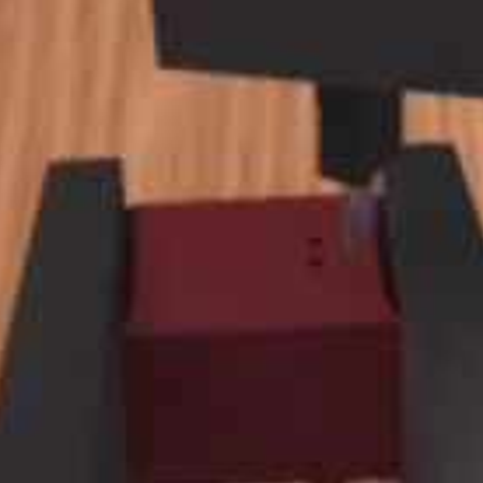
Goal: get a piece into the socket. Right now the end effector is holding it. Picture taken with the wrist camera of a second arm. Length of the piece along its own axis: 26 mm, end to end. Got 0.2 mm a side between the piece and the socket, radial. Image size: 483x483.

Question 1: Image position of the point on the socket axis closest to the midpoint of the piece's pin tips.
[316, 218]
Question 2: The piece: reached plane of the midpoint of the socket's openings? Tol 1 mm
no
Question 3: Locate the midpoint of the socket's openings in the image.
[317, 250]
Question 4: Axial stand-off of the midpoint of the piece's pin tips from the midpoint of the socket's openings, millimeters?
2.8 mm
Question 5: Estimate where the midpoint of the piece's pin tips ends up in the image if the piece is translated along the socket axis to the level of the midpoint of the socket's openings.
[361, 272]
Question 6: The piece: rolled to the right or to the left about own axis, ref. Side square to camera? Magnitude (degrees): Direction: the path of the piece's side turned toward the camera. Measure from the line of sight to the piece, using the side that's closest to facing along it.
28° left
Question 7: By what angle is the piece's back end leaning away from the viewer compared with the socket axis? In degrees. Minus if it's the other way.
0
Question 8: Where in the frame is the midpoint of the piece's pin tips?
[360, 240]
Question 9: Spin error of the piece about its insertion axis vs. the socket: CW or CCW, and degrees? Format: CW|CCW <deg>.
CW 32
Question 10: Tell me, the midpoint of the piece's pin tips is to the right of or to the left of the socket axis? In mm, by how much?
3.1 mm right
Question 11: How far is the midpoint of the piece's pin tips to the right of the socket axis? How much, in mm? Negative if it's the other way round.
3.1
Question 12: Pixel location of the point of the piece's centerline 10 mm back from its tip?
[360, 122]
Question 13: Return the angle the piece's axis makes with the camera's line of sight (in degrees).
52
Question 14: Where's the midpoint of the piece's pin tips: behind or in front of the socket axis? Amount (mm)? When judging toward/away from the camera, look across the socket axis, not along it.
2.7 mm in front
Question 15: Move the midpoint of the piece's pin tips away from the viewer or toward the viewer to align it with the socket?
away
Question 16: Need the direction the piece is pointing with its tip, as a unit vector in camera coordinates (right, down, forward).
[0.02, 0.88, 0.47]
